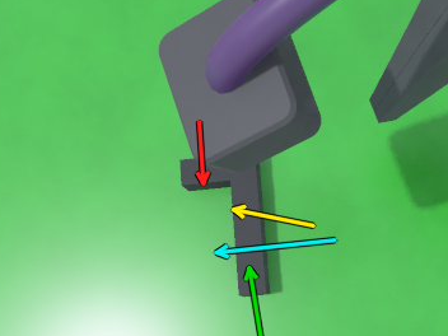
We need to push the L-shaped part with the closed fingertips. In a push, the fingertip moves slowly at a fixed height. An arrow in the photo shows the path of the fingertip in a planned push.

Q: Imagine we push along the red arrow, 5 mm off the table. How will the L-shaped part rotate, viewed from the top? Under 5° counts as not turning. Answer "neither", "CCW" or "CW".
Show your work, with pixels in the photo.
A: The push goes from (199, 122) to (203, 183).
In the photo, it goes mostly down.
The center of mass is at (238, 211).
The push's line passes left of the center of mass.
Pushing down, left of the center of mass, turns it counterclockwise.
Answer: CCW
